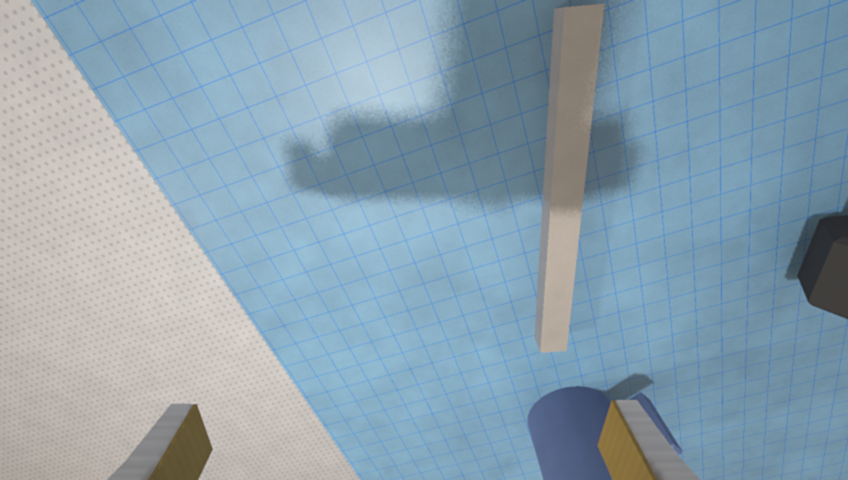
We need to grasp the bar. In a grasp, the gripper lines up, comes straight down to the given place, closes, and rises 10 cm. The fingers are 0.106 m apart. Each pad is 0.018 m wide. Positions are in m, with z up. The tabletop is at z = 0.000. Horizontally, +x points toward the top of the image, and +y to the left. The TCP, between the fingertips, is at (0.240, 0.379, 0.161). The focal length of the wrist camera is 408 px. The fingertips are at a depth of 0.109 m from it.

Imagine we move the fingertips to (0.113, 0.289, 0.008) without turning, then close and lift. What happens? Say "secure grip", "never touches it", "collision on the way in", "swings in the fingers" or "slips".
never touches it

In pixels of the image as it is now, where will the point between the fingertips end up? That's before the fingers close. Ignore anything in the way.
(535, 361)

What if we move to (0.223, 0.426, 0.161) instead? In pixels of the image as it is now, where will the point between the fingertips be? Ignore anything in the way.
(243, 467)

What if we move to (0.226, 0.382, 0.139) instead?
(401, 396)

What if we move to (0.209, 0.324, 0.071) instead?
(522, 310)

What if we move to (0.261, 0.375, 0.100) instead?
(419, 247)
